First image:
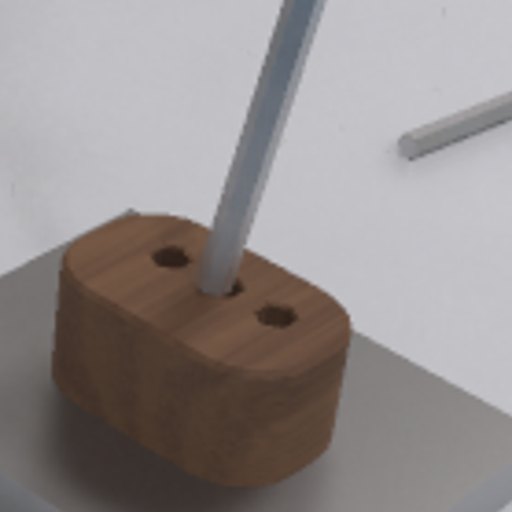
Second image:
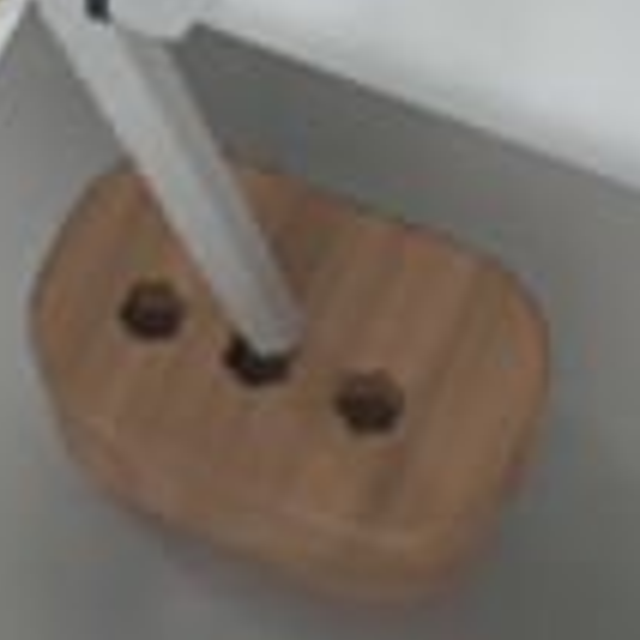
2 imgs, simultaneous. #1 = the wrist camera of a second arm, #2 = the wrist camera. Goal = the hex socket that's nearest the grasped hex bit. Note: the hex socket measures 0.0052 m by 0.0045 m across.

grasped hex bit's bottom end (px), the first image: (211, 287)
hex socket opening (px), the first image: (222, 285)
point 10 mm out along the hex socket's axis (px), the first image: (231, 216)
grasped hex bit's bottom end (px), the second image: (272, 326)
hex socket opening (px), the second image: (260, 353)
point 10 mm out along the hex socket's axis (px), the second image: (257, 301)
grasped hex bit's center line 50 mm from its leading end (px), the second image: (114, 47)
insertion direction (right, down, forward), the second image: [0.11, 0.38, 0.92]
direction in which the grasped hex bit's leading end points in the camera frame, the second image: [0.25, 0.30, 0.92]
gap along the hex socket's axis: 0.4 mm
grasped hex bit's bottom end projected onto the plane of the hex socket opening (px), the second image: (272, 329)
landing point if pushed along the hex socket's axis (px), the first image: (211, 290)
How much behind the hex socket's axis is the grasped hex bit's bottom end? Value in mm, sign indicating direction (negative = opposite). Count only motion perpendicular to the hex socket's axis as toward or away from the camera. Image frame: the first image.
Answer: -1.6
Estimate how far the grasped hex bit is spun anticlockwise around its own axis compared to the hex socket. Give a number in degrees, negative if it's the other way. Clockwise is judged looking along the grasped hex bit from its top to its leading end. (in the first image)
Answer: 2
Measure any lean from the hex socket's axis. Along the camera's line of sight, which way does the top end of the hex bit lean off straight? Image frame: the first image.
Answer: Away from the camera
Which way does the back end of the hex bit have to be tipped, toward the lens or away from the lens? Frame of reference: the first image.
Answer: Toward the lens
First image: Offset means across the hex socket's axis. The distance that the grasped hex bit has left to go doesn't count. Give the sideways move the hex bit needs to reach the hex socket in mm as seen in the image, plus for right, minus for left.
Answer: +1.2 mm
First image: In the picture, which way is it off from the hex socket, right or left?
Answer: left
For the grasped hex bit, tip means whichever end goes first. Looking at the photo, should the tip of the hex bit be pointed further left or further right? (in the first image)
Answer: It should be pointed further right.
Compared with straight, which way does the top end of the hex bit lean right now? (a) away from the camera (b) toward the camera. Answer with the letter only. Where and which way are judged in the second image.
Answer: b
